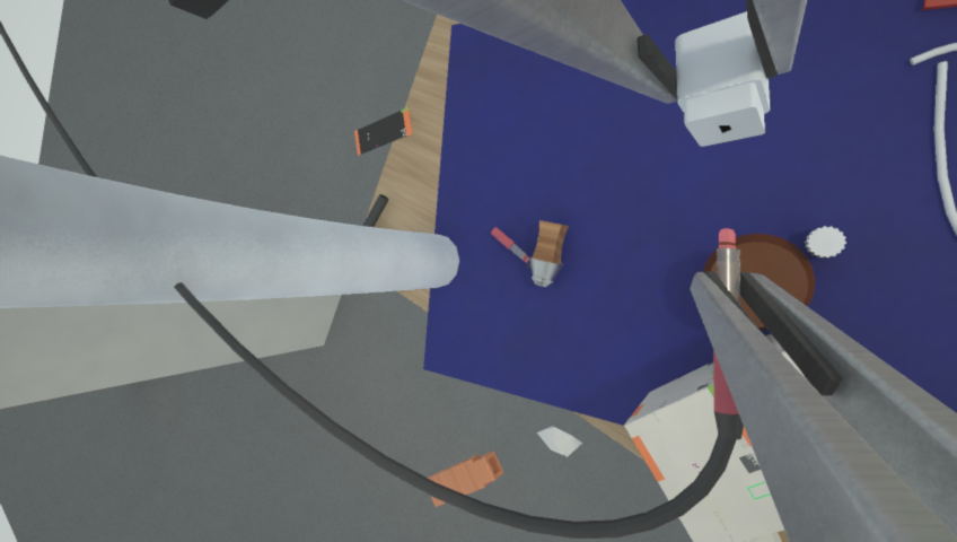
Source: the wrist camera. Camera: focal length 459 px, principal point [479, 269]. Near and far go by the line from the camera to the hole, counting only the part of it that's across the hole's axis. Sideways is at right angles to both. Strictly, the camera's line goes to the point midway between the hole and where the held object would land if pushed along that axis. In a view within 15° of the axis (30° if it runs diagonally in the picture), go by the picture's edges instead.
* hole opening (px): [725, 128]
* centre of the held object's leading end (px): [728, 229]
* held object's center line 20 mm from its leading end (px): [728, 308]
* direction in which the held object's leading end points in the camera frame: [0.04, -0.99, 0.10]
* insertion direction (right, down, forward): [0.01, -0.99, 0.11]
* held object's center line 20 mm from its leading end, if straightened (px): [732, 308]
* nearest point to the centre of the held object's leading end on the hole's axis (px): [730, 232]
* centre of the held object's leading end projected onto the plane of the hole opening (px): [722, 122]
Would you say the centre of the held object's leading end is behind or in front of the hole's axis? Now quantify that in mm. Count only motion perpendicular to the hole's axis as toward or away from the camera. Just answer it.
4 mm in front
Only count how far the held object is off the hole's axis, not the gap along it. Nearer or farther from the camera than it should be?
nearer
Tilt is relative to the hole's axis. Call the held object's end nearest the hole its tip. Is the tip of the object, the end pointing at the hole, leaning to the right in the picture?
Yes
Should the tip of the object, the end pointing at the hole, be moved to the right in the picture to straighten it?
No
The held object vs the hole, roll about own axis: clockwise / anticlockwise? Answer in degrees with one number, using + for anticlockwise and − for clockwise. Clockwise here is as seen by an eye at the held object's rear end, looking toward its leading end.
21
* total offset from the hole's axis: 5 mm
